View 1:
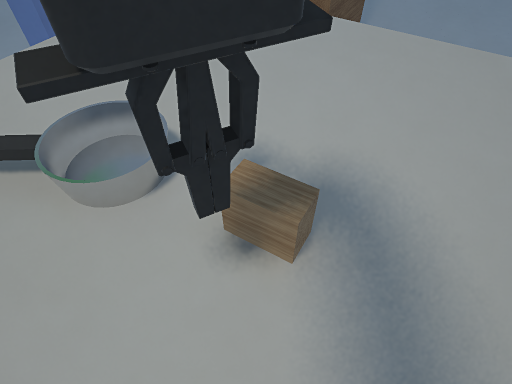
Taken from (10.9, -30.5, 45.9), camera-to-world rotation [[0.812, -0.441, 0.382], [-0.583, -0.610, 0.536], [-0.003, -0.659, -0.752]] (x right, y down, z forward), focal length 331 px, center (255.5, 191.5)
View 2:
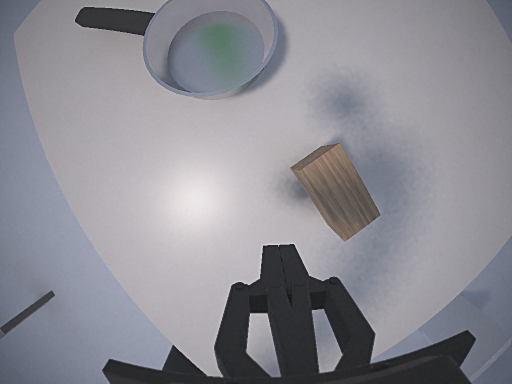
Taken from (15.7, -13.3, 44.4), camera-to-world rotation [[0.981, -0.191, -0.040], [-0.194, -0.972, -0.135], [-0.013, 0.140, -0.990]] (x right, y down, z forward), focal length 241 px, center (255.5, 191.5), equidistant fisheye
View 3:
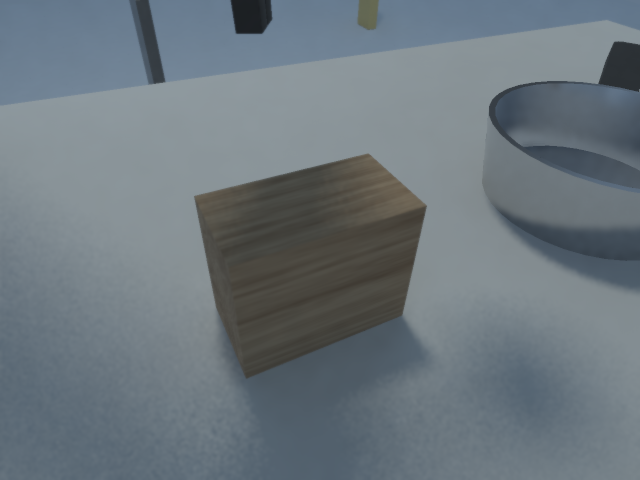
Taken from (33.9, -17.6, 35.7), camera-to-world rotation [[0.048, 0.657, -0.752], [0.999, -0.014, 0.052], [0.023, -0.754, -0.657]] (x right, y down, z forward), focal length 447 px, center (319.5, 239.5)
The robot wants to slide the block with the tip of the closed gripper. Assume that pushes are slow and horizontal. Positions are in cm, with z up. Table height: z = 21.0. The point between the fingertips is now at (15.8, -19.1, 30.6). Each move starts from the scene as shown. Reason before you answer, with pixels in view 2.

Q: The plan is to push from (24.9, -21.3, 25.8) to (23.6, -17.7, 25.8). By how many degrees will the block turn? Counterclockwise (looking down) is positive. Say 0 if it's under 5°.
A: Center of mass: (332, 189)
Path: (378, 230) to (361, 194)
Looking along the push, its line passes 1.6 cm right of the center of mass.
Pushing on the right turns it counterclockwise.
Answer: 16

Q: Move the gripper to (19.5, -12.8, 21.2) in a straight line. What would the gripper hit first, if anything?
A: Path of the gripper's tip: (278, 252) to (296, 145)
Height above the table: 9.6 cm to 0.2 cm
After 6.4 cm, a finger hits the block at (305, 179).
Answer: The block

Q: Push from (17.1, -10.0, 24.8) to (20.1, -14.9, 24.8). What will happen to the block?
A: Center of mass: (332, 189)
Path: (267, 115) to (314, 167)
The line of the push goes through the center of mass.
That leaves almost no lever to turn it.
Answer: It slides along with almost no turn.
